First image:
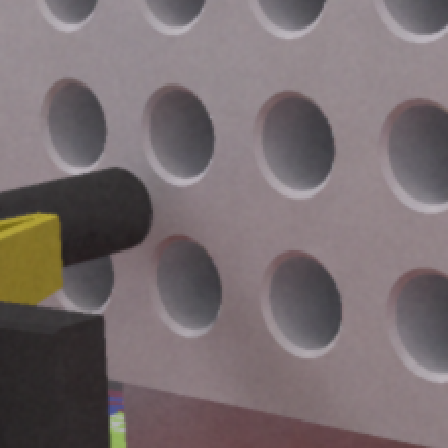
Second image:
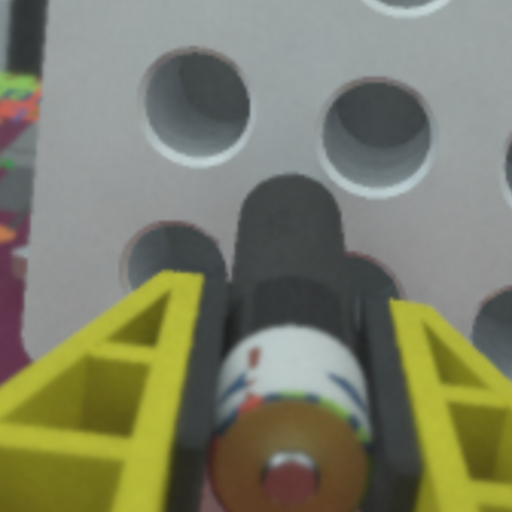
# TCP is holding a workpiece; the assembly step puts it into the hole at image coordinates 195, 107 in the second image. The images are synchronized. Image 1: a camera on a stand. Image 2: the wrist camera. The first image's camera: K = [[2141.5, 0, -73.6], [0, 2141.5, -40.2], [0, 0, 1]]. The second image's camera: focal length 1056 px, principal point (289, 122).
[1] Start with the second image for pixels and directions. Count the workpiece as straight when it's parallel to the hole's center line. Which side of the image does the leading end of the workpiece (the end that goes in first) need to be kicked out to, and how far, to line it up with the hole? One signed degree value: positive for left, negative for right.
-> -7.4°
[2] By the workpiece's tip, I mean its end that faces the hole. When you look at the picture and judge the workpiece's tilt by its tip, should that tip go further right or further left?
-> The tip should go further right.
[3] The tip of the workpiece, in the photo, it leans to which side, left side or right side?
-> left
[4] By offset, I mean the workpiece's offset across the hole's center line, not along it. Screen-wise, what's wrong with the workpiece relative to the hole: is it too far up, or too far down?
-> It's too far down on the screen.
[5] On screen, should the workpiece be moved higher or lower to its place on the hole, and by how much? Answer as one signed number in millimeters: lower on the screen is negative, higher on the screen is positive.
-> +10.8 mm
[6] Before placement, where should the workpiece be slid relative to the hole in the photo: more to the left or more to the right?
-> It should be slid more to the left.
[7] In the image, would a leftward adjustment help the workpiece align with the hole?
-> Yes
